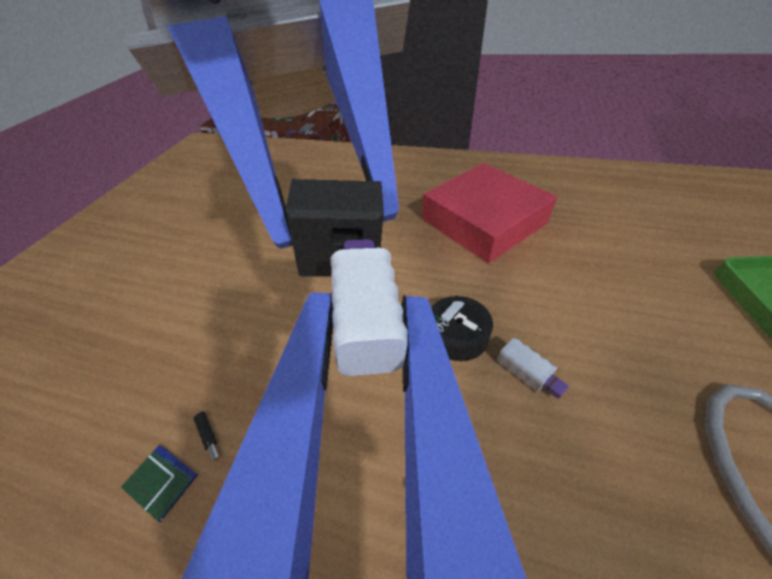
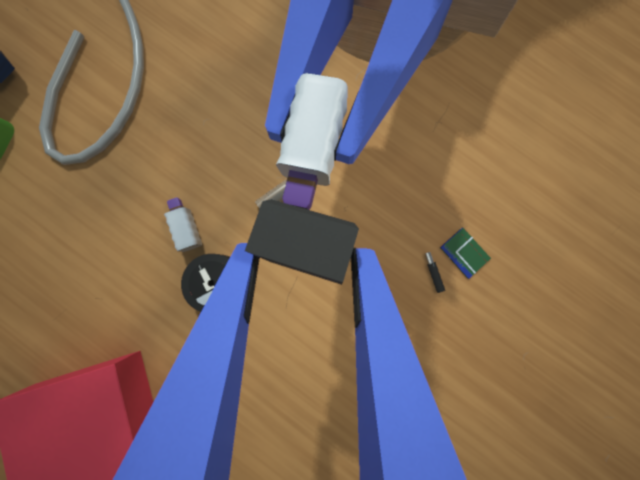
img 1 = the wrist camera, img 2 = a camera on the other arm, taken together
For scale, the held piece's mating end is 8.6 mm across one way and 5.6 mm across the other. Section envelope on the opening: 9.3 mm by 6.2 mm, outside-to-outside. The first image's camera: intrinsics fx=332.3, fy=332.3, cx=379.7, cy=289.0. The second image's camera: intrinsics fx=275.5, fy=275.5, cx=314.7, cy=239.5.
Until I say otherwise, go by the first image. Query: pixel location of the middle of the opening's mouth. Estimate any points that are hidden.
(347, 236)

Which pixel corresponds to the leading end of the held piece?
(358, 246)

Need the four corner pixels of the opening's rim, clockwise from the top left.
(331, 228), (363, 228), (362, 244), (332, 244)

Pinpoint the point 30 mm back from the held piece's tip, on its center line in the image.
(368, 327)

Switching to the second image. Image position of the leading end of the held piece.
(296, 207)

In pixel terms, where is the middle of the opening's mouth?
(303, 214)

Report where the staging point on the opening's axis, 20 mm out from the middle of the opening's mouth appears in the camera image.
(323, 154)

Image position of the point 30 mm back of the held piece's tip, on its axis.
(318, 115)

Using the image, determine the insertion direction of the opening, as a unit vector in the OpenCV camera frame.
[-0.30, 0.94, -0.15]

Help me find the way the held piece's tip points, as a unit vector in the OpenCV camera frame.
[-0.23, 0.97, -0.07]

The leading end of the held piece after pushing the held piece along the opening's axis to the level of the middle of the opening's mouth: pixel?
(294, 213)

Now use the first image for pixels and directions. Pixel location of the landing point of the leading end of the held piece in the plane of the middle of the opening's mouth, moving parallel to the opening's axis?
(358, 241)

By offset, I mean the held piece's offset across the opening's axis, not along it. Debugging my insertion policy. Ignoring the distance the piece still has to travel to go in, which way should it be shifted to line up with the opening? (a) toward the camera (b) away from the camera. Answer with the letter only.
a

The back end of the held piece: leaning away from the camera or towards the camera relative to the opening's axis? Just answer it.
Towards

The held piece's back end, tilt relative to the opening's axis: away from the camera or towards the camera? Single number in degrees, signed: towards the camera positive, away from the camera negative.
5.2

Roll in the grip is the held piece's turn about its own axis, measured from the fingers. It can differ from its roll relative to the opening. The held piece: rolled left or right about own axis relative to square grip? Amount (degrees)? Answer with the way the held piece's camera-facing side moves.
Left, 0.6°

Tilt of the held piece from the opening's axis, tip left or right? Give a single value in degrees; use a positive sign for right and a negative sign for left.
-3.9

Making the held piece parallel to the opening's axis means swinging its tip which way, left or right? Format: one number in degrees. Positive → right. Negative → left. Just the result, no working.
3.9

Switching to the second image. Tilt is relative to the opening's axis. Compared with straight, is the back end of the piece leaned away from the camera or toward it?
Toward the camera
